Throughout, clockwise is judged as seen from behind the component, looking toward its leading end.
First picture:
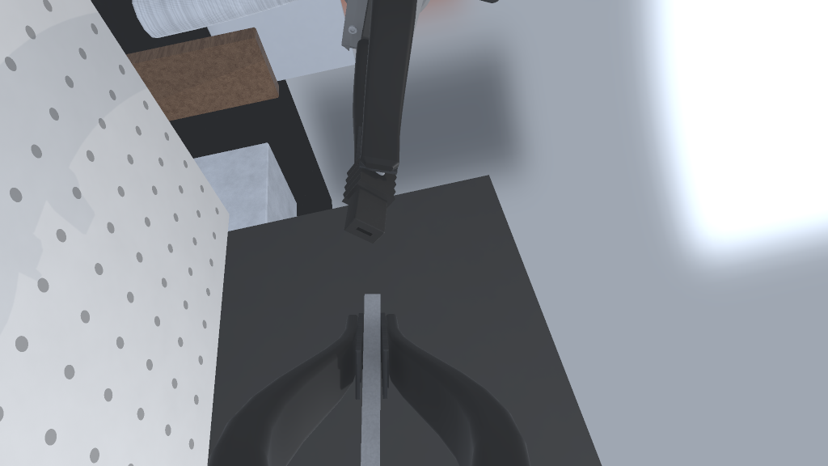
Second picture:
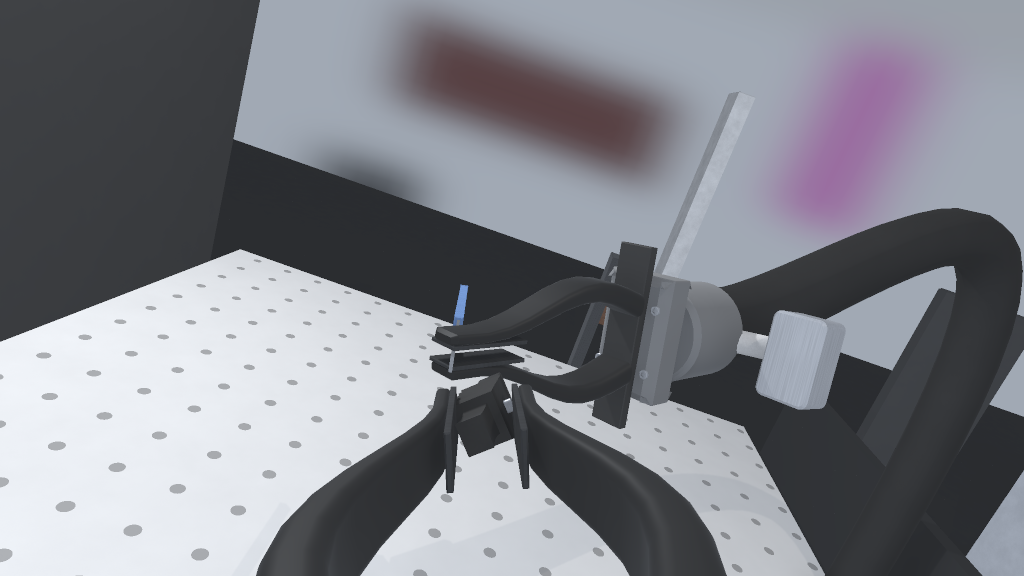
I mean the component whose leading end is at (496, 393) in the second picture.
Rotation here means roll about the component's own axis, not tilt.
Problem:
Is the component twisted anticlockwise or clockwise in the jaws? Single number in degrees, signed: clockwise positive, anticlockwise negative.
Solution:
-21
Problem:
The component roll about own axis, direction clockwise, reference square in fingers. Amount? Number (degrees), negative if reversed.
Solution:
-21
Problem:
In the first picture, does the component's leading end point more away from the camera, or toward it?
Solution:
Toward
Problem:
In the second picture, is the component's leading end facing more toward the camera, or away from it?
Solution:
Away
